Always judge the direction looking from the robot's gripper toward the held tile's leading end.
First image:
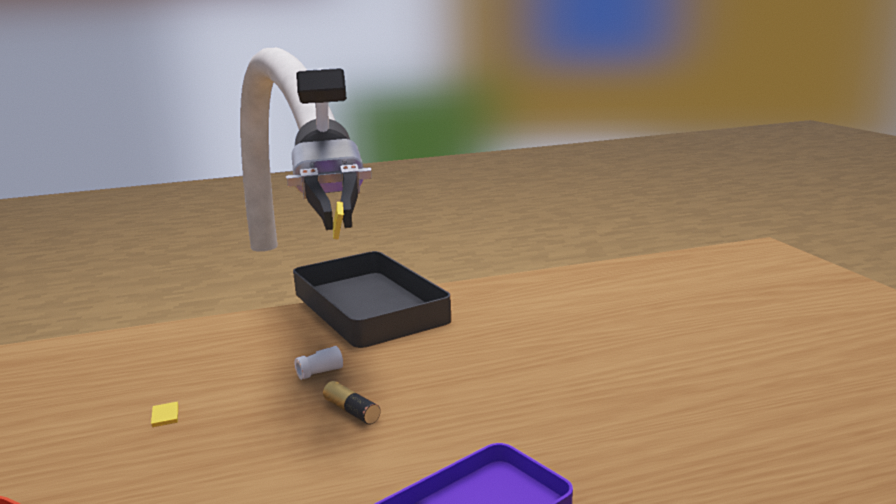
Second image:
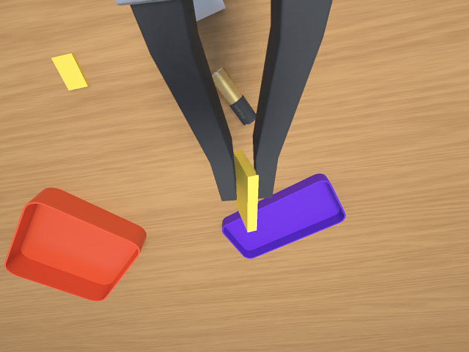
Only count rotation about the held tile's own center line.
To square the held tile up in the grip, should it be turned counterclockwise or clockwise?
clockwise
